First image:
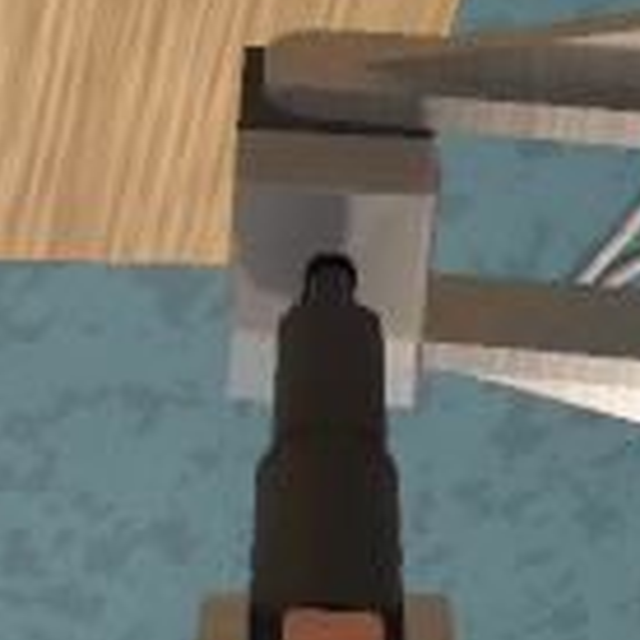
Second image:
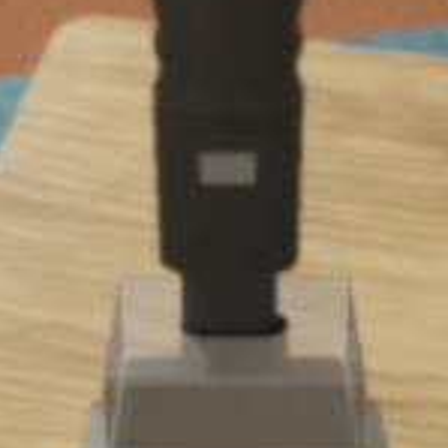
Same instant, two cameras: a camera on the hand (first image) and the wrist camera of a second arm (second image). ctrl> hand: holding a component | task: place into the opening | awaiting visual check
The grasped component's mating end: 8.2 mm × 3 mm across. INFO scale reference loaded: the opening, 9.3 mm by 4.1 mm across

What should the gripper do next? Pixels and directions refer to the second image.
It's lined up and straight, so push it straight in.
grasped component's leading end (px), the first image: [328, 307]
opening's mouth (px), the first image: [328, 302]
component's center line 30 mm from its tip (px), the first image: [326, 577]
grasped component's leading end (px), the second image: [229, 322]
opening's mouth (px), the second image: [234, 323]
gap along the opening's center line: 0.2 mm
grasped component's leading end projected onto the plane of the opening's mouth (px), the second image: [229, 323]
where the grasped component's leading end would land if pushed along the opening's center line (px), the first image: [328, 306]
